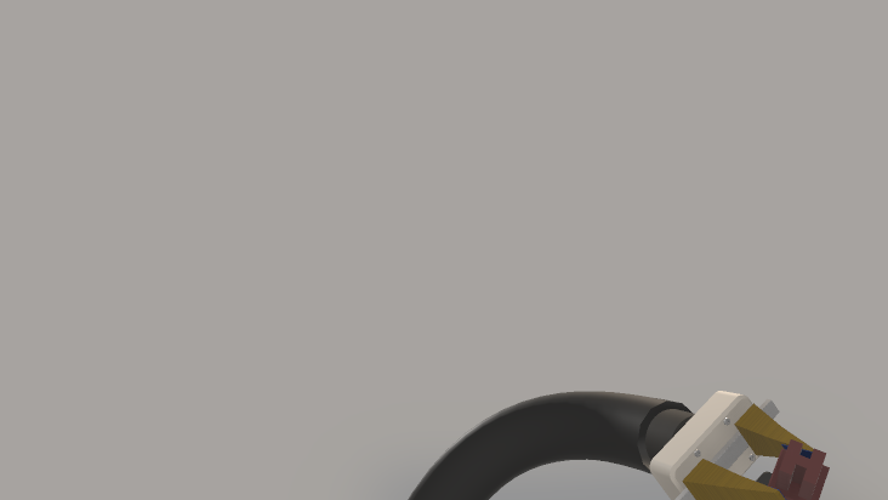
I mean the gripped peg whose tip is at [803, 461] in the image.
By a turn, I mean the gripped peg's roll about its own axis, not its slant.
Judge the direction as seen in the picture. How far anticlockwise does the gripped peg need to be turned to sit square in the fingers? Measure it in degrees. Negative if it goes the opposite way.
-18
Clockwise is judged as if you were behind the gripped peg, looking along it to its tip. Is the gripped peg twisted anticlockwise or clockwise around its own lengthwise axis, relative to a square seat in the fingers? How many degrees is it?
18 deg clockwise
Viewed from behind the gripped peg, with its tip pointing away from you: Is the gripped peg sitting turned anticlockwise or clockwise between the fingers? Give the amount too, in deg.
18 deg clockwise
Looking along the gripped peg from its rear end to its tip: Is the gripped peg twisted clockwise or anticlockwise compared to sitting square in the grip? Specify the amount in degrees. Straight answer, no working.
18 deg clockwise
